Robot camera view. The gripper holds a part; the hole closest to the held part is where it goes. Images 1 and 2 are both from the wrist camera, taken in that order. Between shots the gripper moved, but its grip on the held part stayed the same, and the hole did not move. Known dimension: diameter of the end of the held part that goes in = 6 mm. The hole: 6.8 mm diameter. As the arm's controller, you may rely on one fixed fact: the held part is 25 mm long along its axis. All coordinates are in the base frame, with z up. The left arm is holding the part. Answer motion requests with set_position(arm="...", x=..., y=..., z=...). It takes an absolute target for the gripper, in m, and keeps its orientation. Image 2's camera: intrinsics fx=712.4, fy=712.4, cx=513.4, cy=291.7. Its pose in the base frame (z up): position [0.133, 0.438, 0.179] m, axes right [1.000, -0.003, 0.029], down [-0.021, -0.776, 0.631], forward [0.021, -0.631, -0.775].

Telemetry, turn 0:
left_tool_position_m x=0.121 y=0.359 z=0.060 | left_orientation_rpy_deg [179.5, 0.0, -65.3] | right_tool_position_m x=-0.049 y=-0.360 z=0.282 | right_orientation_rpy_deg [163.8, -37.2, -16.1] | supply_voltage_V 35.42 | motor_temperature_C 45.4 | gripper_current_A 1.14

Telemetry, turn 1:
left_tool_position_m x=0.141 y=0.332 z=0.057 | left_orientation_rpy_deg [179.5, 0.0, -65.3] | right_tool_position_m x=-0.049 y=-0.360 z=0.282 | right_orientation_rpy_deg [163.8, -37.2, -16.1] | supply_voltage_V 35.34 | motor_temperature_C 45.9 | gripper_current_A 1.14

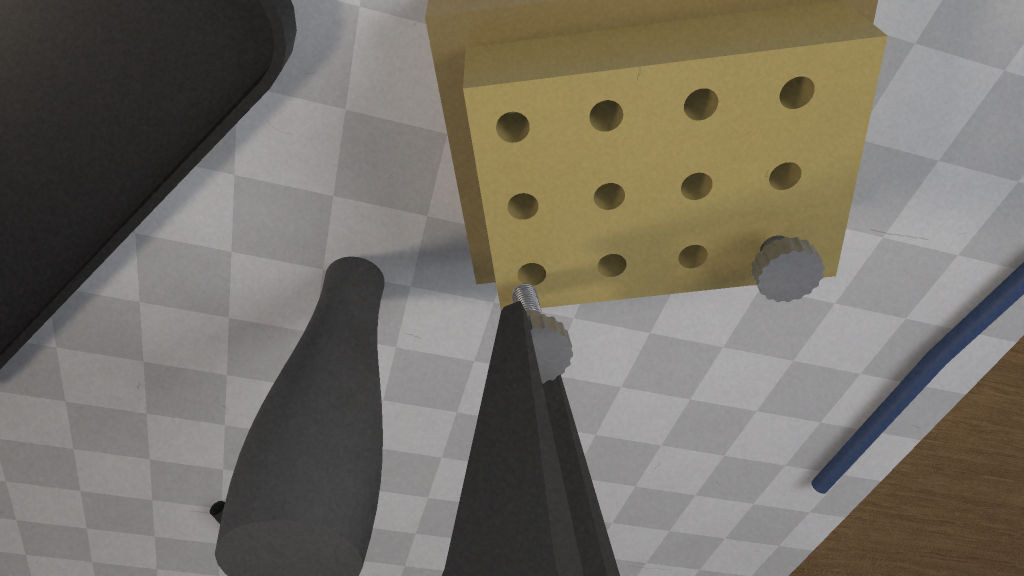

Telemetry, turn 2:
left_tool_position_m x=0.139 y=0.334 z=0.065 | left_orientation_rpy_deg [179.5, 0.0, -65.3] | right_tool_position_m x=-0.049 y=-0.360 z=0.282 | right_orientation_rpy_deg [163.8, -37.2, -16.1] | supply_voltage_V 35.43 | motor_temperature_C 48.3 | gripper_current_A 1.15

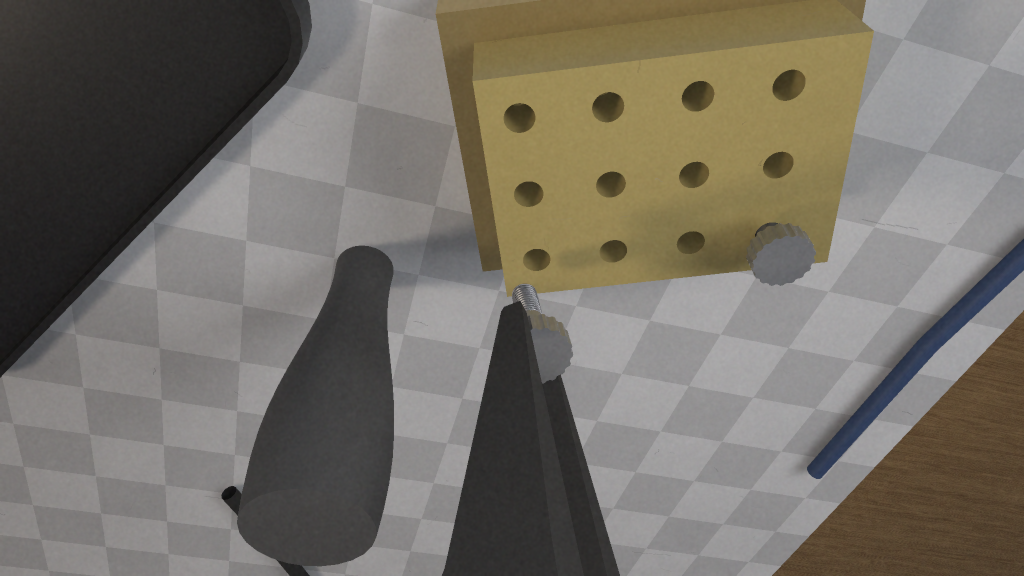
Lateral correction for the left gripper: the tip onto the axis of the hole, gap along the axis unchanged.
set_position(arm="left", x=0.143, y=0.336, z=0.065)
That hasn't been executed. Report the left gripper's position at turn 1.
x=0.141 y=0.332 z=0.057
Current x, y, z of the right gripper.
x=-0.049 y=-0.360 z=0.282
